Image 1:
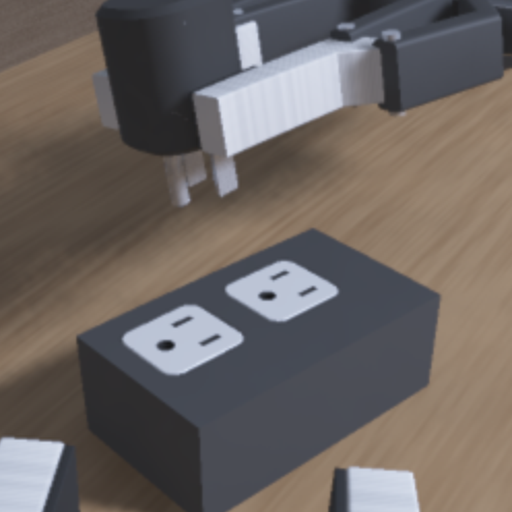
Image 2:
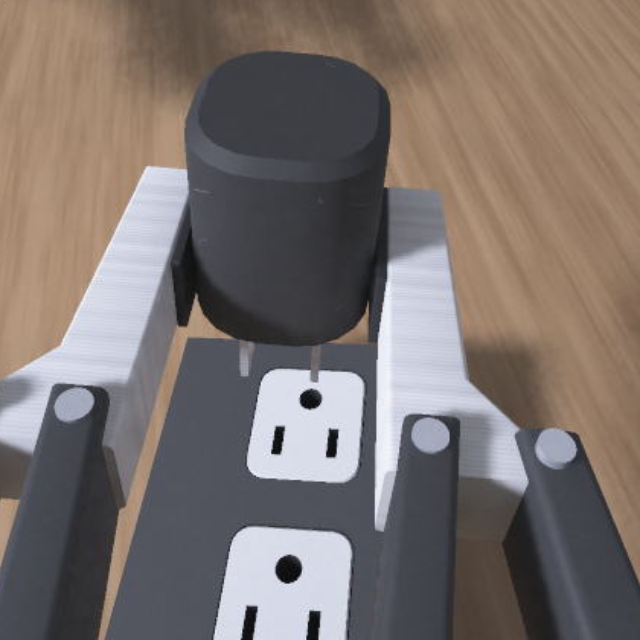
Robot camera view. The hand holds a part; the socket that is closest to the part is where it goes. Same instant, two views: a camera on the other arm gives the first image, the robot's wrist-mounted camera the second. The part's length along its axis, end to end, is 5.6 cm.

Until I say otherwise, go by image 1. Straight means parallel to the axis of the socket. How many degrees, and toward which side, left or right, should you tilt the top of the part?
8 degrees, right
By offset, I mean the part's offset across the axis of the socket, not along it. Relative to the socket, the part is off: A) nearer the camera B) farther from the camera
B
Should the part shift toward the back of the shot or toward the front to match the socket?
Toward the front
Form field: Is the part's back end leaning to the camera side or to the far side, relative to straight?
The back end leans 3° to the far side.
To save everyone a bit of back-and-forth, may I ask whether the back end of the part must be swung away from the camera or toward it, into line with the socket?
Toward
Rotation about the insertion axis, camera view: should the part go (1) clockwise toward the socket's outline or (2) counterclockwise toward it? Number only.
1
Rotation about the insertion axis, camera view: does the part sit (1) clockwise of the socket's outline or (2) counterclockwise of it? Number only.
2
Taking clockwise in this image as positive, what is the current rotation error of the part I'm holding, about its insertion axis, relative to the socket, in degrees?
-2°
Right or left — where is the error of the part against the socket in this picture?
Right
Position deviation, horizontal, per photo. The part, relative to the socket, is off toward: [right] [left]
Right
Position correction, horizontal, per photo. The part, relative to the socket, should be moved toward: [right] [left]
Left
